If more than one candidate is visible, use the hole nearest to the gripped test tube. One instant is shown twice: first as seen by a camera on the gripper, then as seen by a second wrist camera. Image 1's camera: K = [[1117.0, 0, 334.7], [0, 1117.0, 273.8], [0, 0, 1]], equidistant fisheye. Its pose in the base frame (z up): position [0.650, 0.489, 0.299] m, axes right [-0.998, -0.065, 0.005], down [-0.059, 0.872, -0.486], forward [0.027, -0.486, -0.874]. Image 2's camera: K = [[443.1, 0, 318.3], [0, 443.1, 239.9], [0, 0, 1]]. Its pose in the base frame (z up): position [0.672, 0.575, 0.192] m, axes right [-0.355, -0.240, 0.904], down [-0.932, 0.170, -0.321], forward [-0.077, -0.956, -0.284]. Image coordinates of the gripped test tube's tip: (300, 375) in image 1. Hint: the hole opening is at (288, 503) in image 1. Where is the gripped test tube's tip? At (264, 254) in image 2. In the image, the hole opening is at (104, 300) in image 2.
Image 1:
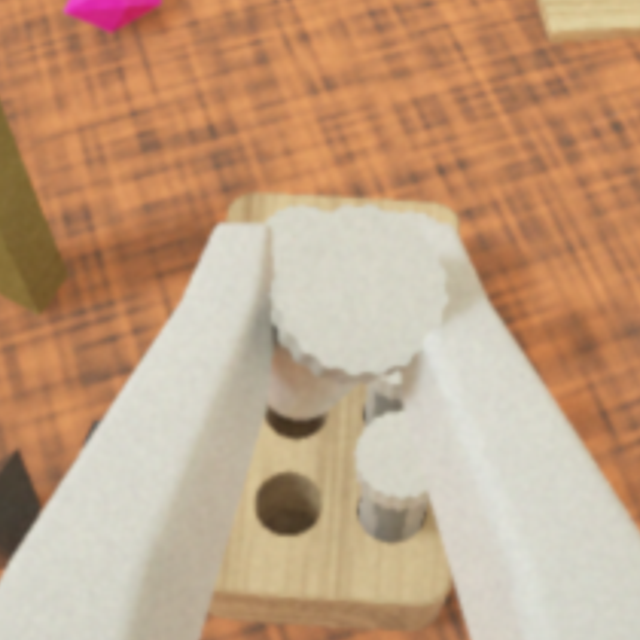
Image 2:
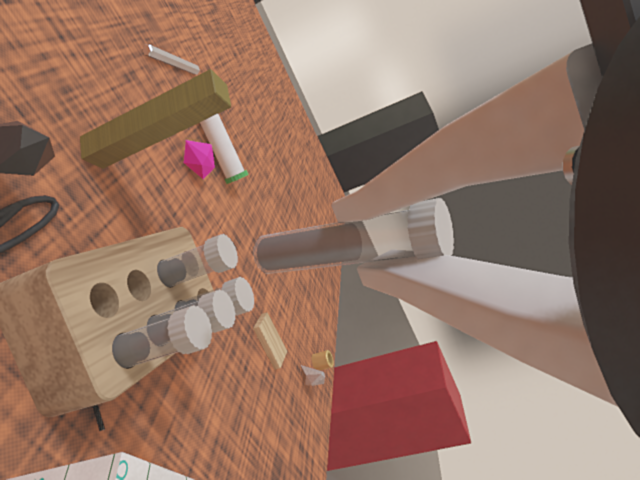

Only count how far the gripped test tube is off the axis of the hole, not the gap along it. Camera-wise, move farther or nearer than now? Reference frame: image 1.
Farther
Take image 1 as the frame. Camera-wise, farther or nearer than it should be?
Nearer
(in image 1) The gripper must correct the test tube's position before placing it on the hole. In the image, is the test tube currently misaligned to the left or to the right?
To the right
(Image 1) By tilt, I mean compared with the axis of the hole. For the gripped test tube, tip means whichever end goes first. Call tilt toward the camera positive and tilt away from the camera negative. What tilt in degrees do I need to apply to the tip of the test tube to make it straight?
+17°
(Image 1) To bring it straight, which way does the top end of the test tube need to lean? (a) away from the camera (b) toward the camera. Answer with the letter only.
a
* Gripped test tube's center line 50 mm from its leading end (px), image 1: (336, 325)
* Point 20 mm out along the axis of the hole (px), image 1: (285, 478)
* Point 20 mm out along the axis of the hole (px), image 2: (139, 287)
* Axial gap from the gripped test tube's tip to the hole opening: 83.8 mm
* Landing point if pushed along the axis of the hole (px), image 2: (106, 311)
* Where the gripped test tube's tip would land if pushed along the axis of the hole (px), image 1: (308, 513)
